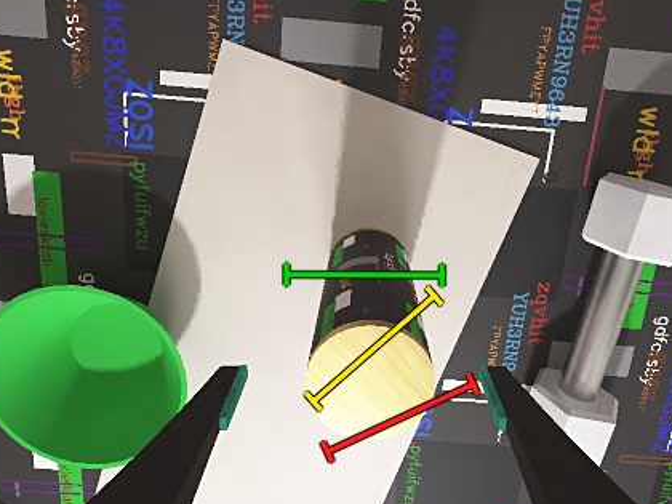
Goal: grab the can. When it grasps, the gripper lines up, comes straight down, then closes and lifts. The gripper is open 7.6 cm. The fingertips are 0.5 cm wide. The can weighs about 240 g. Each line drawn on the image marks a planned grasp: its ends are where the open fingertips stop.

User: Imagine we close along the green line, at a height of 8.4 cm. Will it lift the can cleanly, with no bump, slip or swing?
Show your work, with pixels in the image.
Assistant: Open fingertips: (286, 274) and (442, 275)
Way in: clear.
The fingers overlap it by 5.0 cm from their tips.
They only catch its edge, so the first finger pushes it aside.
Answer: No.
